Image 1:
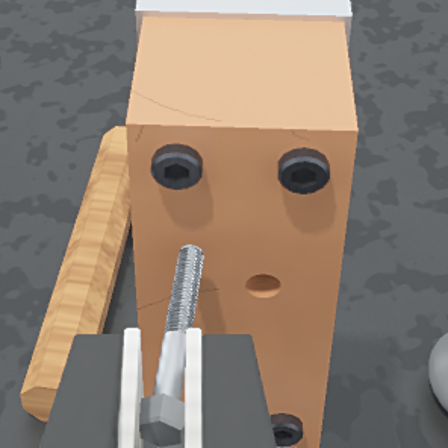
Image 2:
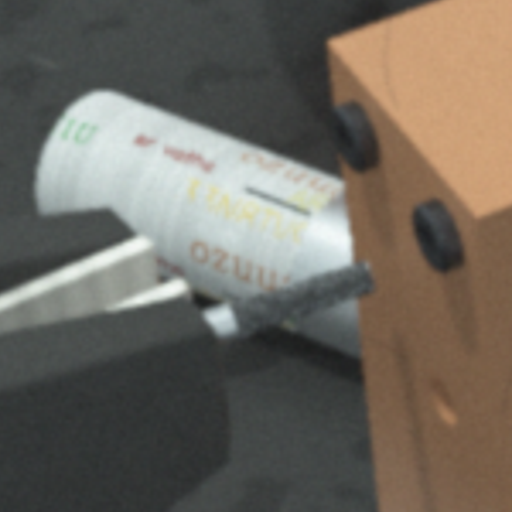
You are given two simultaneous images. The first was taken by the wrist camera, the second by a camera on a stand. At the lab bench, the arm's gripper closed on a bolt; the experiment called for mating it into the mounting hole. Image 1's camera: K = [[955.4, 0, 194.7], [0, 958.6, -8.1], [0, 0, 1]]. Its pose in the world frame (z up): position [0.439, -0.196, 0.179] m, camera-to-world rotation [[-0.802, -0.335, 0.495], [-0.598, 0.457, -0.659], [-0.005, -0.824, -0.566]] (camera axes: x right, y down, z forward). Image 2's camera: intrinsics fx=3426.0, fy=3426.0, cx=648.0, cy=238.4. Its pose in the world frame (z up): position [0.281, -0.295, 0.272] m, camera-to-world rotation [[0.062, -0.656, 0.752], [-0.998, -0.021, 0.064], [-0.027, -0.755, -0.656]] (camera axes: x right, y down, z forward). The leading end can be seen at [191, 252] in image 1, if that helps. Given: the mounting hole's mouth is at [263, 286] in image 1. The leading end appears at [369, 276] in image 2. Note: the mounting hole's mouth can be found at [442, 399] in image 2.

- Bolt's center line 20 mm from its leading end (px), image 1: [164, 410]
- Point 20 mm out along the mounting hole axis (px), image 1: [264, 441]
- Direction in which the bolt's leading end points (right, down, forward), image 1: [0.13, -0.56, 0.81]
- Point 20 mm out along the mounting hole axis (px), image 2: [215, 493]
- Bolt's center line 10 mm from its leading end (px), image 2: [252, 314]
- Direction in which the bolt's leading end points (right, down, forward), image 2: [0.90, -0.30, 0.31]
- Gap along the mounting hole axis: 1.6 mm
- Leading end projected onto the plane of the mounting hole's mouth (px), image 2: [386, 269]
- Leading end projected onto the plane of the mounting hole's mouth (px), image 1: [192, 242]

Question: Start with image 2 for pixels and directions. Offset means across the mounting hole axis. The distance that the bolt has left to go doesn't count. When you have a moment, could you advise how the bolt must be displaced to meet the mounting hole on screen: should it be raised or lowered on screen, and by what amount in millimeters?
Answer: Lowered, 11.4 mm

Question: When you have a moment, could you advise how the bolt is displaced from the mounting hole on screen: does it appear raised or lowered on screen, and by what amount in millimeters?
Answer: Raised, 11.4 mm

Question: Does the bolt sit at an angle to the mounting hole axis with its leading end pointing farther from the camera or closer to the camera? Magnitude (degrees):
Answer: Closer, 4°

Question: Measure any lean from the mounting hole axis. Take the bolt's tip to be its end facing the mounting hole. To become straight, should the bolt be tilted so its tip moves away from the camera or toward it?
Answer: It should be tilted so its tip moves away from the camera.

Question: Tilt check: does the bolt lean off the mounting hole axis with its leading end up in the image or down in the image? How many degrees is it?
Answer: Down, 3°

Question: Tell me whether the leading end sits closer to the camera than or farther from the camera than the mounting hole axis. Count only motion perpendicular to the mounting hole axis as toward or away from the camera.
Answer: Farther

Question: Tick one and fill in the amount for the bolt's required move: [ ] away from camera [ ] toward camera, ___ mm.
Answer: Toward camera, 0.9 mm

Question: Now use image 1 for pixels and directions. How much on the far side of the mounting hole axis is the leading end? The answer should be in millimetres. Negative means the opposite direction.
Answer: -7.4

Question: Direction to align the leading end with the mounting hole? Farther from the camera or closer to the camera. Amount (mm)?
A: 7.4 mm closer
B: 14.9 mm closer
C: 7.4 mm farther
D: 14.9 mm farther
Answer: C

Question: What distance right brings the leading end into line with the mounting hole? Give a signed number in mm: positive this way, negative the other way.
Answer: 8.7

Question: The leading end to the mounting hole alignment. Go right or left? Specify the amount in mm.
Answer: Right, 8.7 mm
